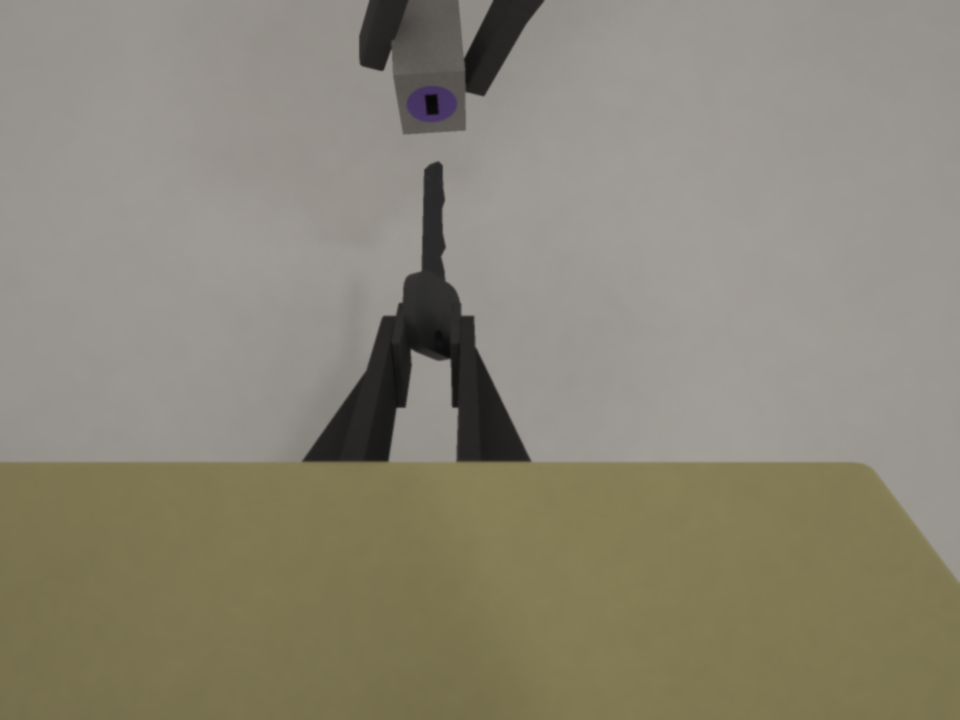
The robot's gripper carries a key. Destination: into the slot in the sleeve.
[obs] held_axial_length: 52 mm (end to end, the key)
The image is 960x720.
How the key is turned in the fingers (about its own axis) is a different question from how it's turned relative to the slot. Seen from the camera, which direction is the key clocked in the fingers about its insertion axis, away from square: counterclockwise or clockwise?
counterclockwise
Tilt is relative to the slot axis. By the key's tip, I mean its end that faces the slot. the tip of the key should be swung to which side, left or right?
left
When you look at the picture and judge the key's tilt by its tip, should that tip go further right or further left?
The tip should go further left.
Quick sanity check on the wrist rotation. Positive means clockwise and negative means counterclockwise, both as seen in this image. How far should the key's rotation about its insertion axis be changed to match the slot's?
31°
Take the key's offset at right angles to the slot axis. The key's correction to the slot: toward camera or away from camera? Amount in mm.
Toward camera, 9.3 mm.
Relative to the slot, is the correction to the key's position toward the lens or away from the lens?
Toward the lens
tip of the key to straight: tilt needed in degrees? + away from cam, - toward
+2°
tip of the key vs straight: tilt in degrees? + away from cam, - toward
-2°
